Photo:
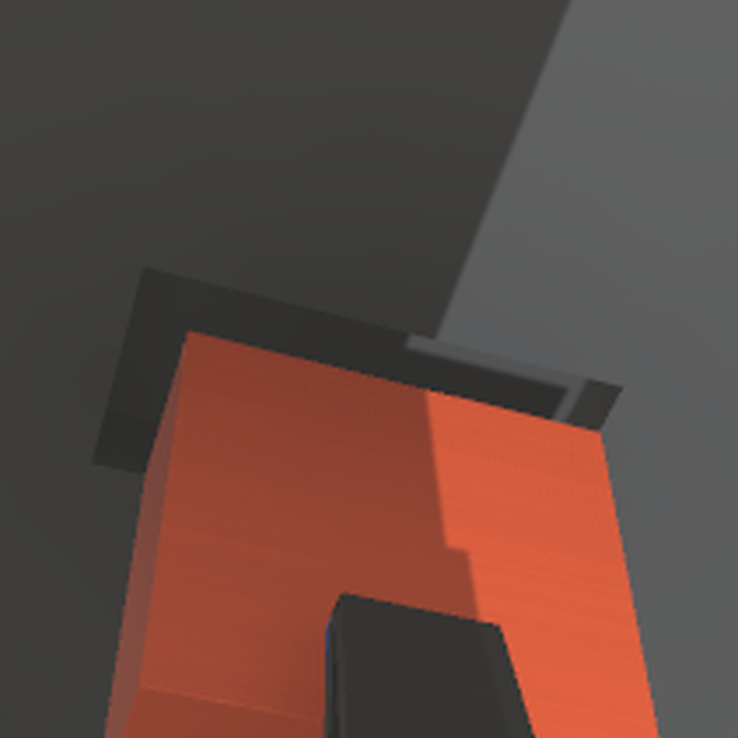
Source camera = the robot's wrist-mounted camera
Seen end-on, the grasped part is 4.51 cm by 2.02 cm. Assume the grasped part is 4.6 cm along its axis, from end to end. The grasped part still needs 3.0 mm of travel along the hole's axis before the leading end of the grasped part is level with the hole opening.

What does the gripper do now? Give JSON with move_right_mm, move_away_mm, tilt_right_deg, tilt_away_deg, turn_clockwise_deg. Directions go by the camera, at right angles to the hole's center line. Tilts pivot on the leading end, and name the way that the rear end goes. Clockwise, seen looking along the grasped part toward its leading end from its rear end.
{"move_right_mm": -1.9, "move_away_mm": -1.2, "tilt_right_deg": 0, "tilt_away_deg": 0, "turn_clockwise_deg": 0}

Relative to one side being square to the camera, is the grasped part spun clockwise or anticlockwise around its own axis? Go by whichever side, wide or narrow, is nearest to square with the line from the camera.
Clockwise
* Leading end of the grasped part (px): (370, 452)
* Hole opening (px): (352, 425)
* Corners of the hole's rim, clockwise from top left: (143, 266), (623, 387), (529, 559), (91, 463)
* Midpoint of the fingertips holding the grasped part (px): (368, 714)
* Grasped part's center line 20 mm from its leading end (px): (372, 585)
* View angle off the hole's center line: 40°
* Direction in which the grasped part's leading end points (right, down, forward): [-0.01, -0.66, 0.75]
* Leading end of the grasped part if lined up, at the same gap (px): (353, 443)
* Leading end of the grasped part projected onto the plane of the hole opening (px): (370, 434)
